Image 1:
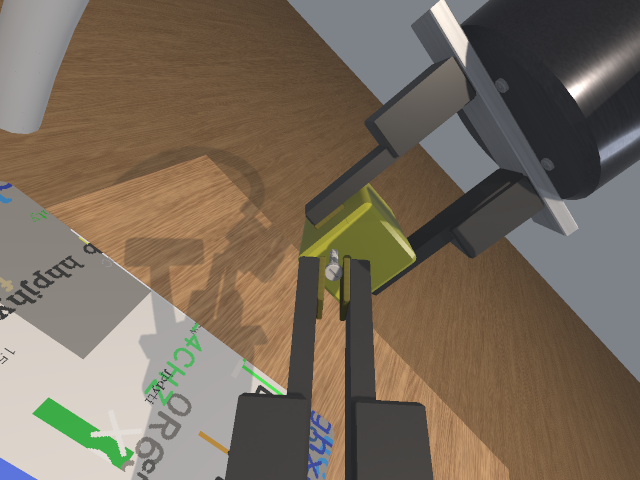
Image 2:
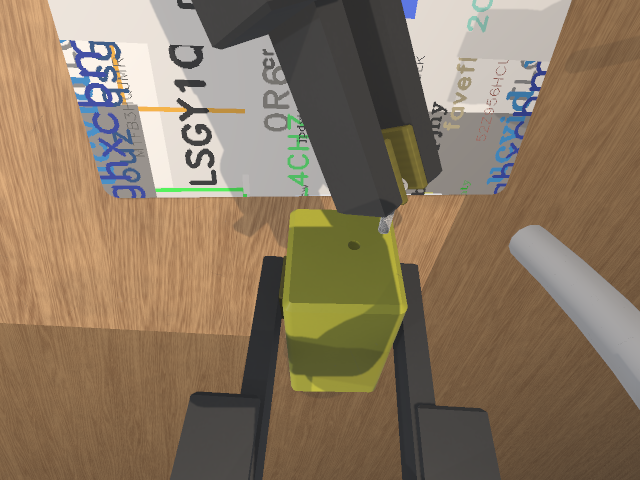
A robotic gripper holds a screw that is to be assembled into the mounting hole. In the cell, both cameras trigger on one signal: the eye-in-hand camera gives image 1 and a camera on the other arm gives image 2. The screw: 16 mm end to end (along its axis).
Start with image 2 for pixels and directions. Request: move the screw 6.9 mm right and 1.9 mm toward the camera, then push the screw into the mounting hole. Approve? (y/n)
No. That move goes the wrong way. Shift the screw 6.9 mm left and 1.9 mm toward the camera. Then guide it straight in.
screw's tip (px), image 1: (334, 252)
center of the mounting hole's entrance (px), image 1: (347, 258)
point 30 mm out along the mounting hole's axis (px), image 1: (351, 302)
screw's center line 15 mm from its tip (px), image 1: (333, 272)
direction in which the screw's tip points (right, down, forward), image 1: [0.05, -0.38, 0.93]
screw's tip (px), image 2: (383, 230)
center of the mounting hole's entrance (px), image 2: (354, 245)
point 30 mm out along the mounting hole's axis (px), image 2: (367, 152)
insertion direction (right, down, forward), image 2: [-0.02, 0.66, 0.75]
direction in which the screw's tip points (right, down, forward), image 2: [-0.05, 0.67, 0.74]
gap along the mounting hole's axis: 5.9 mm
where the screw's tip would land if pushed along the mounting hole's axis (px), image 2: (380, 244)
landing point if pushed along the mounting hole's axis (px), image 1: (334, 246)
